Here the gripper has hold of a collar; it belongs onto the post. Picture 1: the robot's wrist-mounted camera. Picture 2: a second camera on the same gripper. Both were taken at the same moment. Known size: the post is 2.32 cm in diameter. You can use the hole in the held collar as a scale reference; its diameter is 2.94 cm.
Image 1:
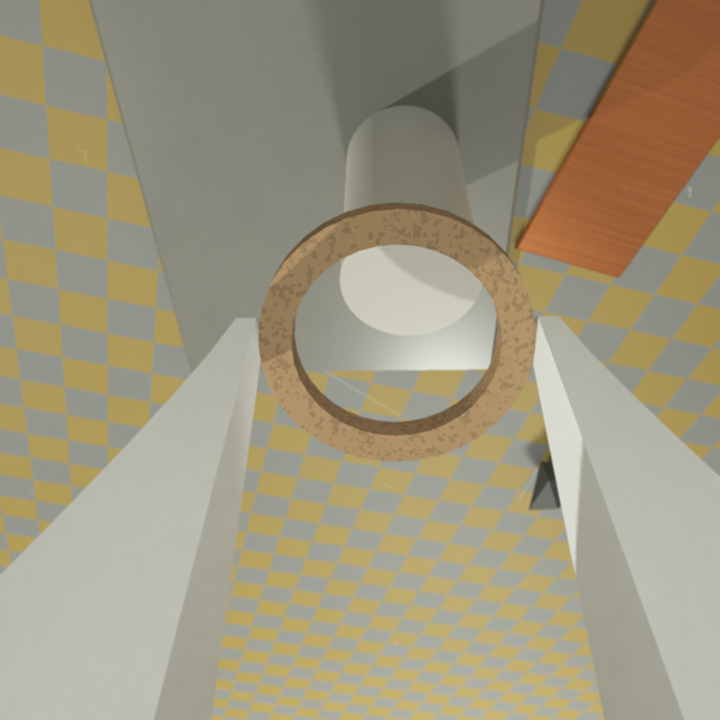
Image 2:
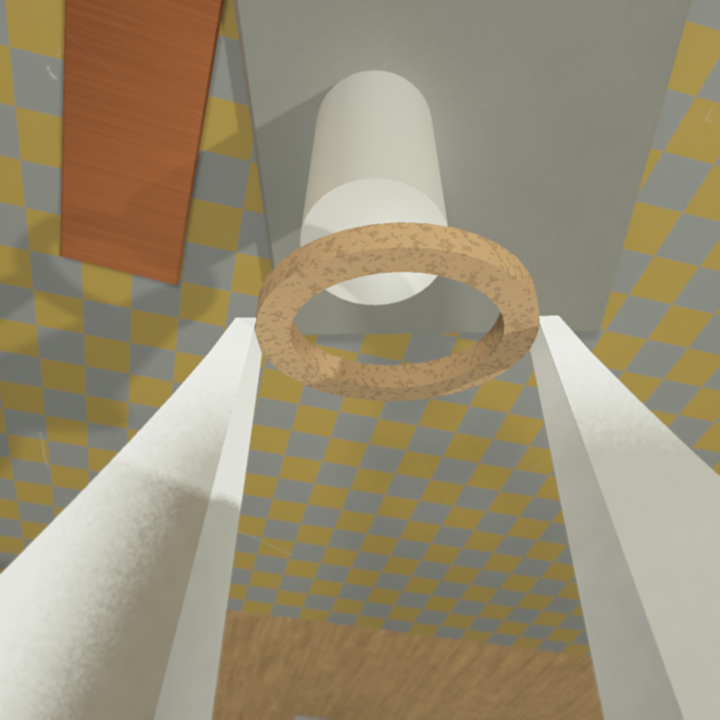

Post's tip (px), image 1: (411, 281)
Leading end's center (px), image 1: (395, 335)
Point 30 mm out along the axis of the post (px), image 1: (420, 419)
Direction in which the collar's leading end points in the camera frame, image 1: [0.03, -0.44, 0.90]
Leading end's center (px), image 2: (395, 313)
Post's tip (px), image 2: (374, 246)
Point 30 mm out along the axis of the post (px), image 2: (375, 382)
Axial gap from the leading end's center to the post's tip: 15 mm
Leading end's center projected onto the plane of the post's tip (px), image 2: (393, 253)
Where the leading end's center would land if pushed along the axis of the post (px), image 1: (393, 274)
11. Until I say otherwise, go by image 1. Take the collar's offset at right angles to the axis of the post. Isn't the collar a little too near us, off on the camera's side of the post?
Yes
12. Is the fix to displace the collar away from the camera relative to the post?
Yes
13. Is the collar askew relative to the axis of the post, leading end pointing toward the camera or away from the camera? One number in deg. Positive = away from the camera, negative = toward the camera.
17
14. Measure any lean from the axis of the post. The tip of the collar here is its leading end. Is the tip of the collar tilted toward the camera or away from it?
away
